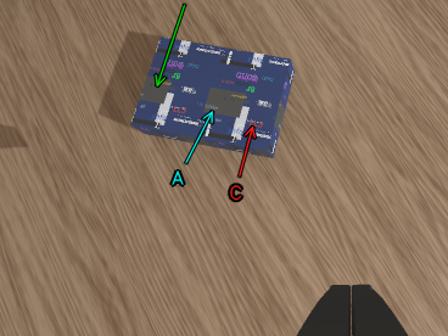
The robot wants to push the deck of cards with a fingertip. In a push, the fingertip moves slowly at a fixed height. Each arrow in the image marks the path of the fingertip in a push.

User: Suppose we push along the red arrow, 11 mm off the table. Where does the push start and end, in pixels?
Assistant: From [239, 176] to [252, 127]

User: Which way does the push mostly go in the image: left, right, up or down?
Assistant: up

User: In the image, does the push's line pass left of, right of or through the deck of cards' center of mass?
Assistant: Right of it

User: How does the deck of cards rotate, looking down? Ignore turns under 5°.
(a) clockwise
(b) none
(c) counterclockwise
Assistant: c
